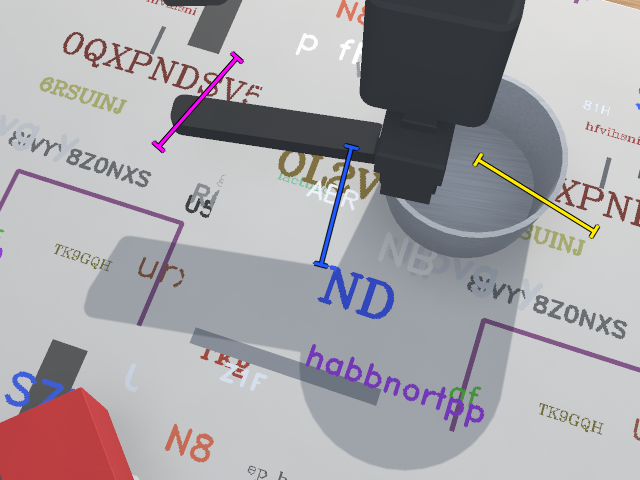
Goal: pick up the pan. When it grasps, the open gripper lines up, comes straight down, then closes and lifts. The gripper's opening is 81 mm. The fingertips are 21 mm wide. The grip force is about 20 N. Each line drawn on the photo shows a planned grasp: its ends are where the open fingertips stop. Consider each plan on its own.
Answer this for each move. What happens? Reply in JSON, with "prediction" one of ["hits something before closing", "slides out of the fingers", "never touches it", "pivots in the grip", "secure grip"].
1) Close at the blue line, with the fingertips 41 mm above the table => {"prediction": "hits something before closing"}
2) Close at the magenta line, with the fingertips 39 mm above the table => {"prediction": "pivots in the grip"}
